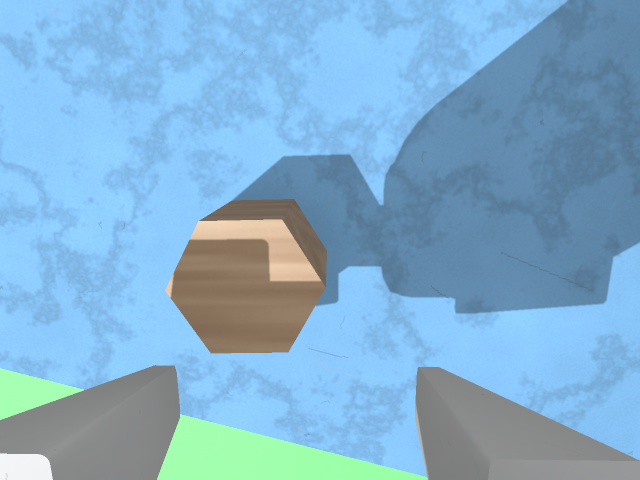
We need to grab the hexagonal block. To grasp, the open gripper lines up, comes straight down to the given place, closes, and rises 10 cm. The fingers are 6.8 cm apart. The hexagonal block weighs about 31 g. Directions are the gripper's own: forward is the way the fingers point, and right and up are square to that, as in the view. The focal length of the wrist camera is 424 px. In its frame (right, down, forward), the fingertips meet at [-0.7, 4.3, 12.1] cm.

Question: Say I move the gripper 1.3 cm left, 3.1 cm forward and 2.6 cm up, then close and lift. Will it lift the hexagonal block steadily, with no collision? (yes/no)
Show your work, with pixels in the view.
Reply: Open fingertips: [166, 271] and [363, 271]
Their height above the table: 1.0 cm
Way in: clear.
The fingers overlap it by 2.9 cm from their tips.
Width at the pads: 4.4 cm
Once gripped, the pads press on it head-on.
Weight: about 31 g
Center of mass: [257, 268], 0.4 cm horizontally from the middle of where it's gripped
The pads can hold that.
Answer: yes

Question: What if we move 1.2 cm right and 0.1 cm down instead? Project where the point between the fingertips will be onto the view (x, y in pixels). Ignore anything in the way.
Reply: [338, 395]

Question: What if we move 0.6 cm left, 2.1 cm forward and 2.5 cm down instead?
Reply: [284, 420]

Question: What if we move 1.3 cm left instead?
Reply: [250, 391]

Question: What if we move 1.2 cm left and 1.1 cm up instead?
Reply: [251, 355]

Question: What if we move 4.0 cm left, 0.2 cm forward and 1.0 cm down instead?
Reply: [163, 416]

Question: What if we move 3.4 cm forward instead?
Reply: [303, 338]

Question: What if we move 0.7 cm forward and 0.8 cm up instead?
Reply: [297, 354]
